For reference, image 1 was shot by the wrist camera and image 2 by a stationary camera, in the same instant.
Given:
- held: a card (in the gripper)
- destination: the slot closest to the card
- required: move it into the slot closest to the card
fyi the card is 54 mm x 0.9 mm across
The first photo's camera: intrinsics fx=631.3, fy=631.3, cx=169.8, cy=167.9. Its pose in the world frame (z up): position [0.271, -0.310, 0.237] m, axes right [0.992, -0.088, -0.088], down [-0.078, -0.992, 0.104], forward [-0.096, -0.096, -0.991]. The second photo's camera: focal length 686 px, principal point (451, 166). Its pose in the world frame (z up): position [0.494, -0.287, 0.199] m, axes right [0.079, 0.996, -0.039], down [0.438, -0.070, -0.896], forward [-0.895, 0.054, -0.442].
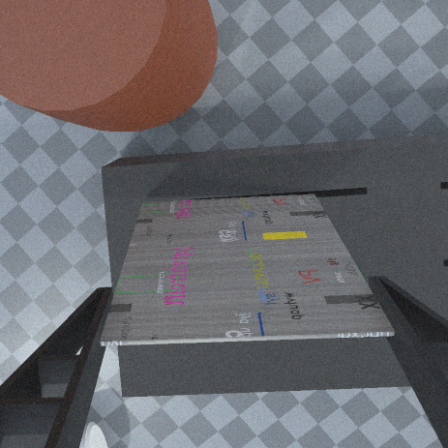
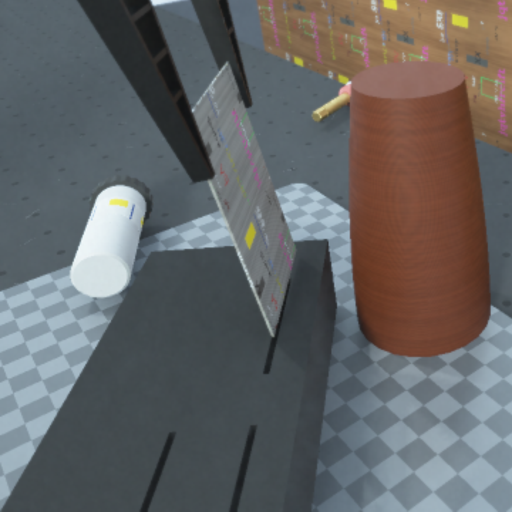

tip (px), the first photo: (227, 199)
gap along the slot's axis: 2.8 mm
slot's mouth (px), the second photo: (278, 321)

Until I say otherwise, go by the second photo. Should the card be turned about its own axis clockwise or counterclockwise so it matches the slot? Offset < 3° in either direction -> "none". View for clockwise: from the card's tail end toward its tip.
none

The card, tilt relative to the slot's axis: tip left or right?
right
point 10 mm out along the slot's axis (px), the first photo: (280, 201)
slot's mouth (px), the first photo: (277, 196)
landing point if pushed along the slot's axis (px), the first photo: (227, 198)
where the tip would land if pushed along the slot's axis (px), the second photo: (286, 295)
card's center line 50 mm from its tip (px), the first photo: (235, 262)

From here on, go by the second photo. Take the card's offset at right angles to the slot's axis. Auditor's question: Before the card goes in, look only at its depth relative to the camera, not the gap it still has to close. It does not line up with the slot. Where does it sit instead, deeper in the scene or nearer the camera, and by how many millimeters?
Deeper in the scene, 15.2 mm

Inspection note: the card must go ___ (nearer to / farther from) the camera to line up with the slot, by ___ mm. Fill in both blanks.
Nearer to, 15.2 mm
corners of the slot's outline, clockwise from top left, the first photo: (191, 199), (366, 187), (366, 194), (191, 206)
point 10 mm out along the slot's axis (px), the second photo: (274, 299)
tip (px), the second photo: (285, 289)
